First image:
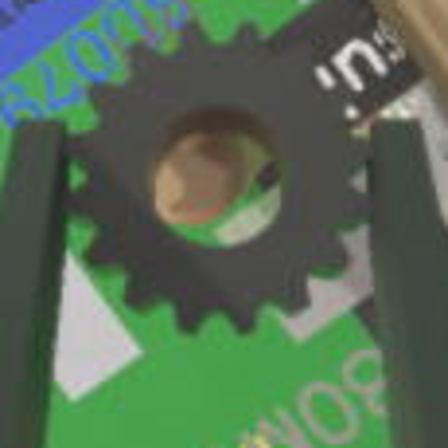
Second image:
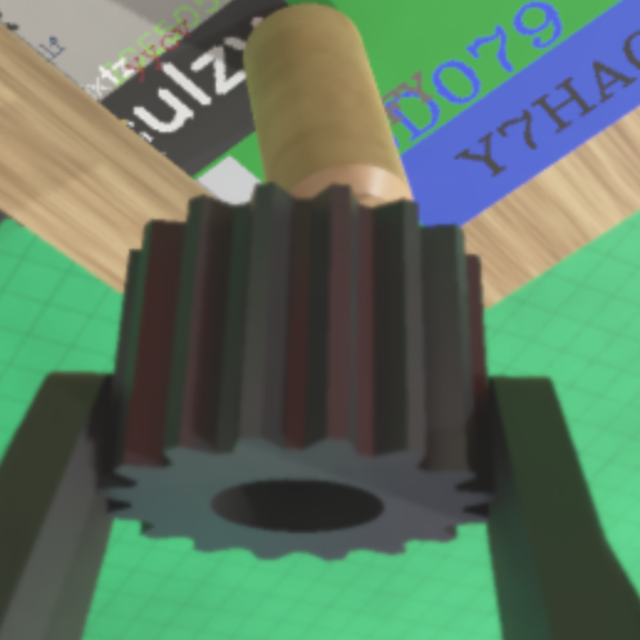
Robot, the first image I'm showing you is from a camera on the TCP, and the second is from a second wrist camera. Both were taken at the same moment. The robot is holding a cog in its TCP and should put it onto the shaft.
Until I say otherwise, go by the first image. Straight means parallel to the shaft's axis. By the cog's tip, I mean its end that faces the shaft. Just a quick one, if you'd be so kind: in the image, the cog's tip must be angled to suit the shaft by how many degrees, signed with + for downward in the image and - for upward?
-18°
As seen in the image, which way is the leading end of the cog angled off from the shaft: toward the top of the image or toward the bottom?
bottom
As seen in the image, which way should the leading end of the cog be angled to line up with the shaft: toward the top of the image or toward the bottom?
top
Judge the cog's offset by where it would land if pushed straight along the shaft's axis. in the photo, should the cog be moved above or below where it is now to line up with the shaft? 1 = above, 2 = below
1
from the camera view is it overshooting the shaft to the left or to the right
to the right
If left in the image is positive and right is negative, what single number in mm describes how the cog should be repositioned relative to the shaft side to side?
+4.7 mm
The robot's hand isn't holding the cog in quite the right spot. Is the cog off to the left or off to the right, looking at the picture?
It's off to the right.
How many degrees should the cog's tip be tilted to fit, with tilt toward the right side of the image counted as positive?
10°
